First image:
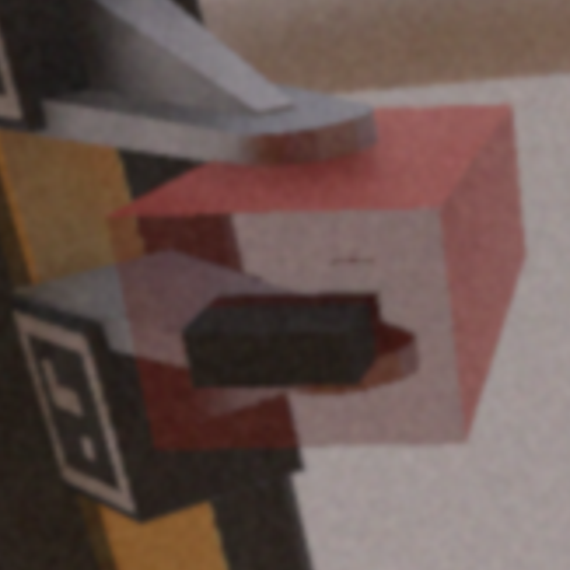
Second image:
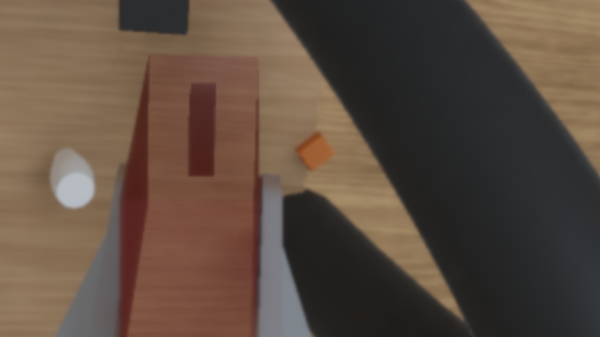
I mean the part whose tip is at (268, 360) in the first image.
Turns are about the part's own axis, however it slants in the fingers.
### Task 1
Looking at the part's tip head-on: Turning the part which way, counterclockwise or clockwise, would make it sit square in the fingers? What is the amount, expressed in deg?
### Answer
counterclockwise, 3.4°

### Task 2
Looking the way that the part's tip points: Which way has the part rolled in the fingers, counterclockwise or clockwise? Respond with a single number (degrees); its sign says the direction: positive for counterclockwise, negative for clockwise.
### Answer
+3.4

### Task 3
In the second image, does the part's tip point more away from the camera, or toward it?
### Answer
away
